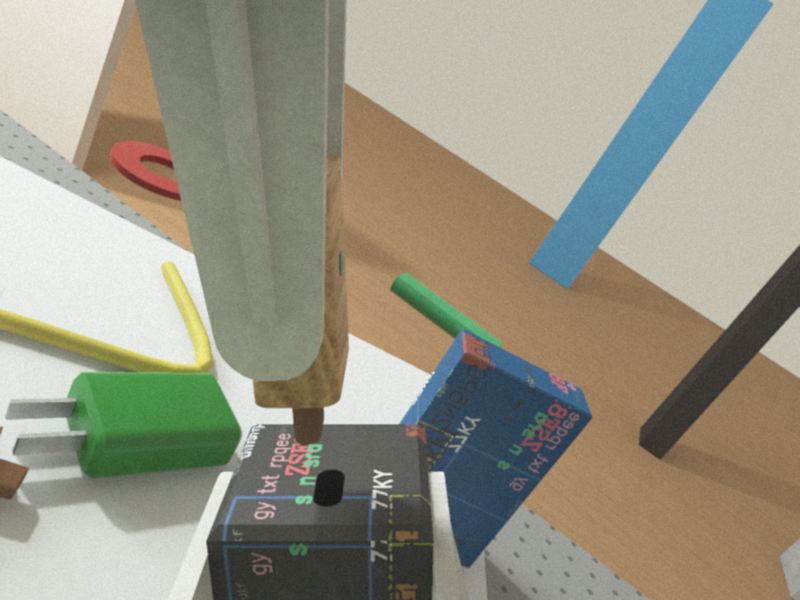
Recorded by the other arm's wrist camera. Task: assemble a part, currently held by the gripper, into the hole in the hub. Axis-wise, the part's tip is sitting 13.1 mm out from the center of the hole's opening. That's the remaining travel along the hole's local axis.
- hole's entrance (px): (329, 487)
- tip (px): (310, 429)
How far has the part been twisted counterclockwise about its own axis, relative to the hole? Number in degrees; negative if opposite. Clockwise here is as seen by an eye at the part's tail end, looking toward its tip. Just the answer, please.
0
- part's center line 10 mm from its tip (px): (306, 372)
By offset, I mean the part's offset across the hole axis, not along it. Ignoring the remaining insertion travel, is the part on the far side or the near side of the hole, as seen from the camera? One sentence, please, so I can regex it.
It is on the near side.
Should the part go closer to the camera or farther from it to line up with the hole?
Farther
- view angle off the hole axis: 54°
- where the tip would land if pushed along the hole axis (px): (313, 497)
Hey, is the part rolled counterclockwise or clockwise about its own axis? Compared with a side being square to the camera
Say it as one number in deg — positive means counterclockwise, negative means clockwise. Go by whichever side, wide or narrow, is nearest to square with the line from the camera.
-9
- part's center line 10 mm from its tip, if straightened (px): (307, 373)
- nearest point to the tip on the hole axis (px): (326, 420)
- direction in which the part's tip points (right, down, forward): [0.02, 0.94, 0.33]
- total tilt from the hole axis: 1°
